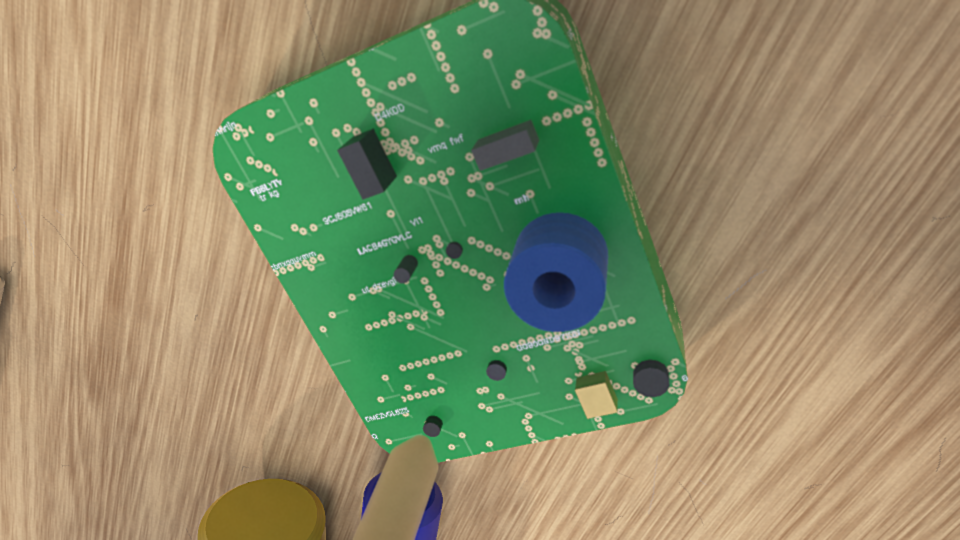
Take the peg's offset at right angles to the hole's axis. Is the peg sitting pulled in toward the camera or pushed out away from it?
Pushed out away from the camera, 6.2 mm.
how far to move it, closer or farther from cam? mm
closer, 6.2 mm
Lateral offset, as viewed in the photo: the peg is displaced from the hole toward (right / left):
Left
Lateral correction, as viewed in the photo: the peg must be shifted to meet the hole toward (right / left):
Right
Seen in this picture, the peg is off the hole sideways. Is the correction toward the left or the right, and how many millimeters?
Toward the right, 11.5 mm
